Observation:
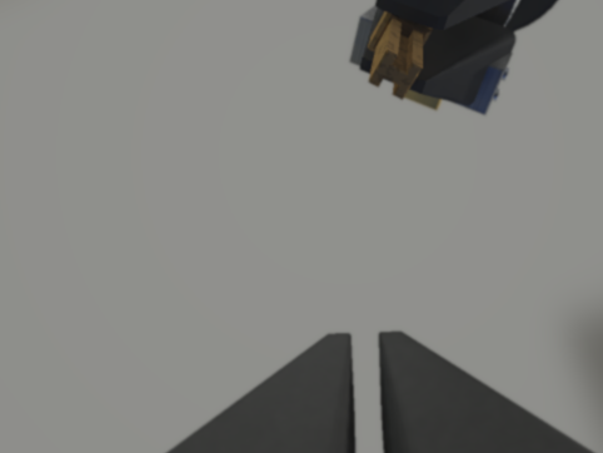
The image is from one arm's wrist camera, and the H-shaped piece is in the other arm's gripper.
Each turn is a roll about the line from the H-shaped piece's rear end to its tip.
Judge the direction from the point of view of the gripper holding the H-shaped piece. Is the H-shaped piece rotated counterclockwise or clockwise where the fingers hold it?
Counterclockwise
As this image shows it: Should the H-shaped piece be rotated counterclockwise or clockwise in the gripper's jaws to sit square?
Counterclockwise
